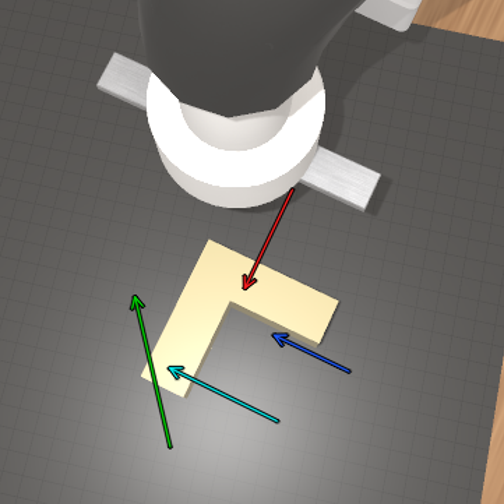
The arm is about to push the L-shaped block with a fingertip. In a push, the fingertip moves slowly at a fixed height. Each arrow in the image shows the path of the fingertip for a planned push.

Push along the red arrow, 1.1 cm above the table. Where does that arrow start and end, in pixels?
From [292, 189] to [244, 288]

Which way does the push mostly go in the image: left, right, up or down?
down

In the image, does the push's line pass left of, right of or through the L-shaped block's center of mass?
Through it

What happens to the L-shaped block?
It slides along with almost no turn.
